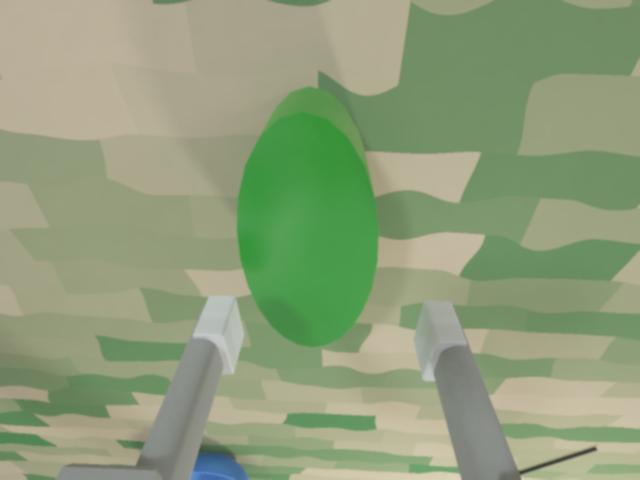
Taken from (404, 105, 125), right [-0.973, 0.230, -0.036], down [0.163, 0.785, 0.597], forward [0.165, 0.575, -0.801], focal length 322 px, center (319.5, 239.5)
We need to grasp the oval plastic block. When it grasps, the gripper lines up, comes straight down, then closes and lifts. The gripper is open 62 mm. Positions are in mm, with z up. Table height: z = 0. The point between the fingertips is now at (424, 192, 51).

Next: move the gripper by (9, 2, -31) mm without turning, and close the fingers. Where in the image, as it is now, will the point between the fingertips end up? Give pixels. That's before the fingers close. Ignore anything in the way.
(310, 268)

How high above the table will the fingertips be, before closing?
20 mm

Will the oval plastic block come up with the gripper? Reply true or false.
true

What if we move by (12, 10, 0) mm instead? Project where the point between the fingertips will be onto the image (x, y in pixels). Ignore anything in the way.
(302, 340)

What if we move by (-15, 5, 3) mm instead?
(374, 328)

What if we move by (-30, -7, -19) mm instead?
(405, 256)

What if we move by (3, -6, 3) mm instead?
(316, 316)
